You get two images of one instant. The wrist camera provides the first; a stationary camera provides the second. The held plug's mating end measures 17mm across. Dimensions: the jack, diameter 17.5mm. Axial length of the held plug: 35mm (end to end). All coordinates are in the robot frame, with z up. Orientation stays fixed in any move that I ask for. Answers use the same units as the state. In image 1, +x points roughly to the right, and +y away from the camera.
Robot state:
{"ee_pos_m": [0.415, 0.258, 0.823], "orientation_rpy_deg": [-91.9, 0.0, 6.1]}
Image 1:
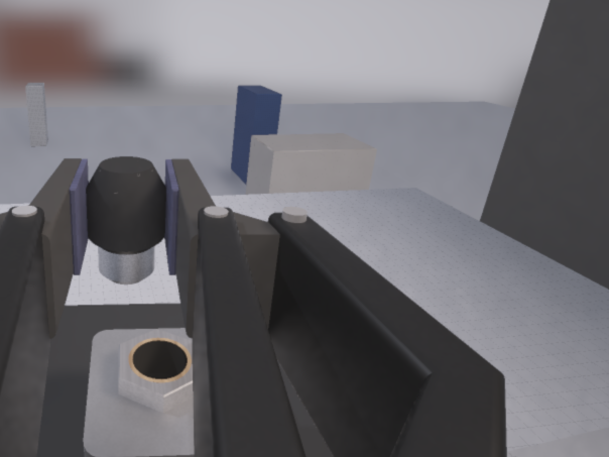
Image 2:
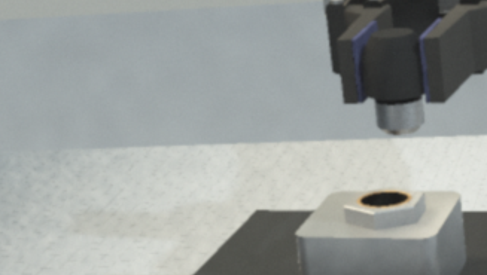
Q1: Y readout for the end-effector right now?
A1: 0.258 m
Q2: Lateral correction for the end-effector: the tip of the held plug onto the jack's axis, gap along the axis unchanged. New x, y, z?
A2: [0.426, 0.253, 0.823]
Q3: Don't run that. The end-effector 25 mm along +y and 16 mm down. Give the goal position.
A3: [0.415, 0.283, 0.807]
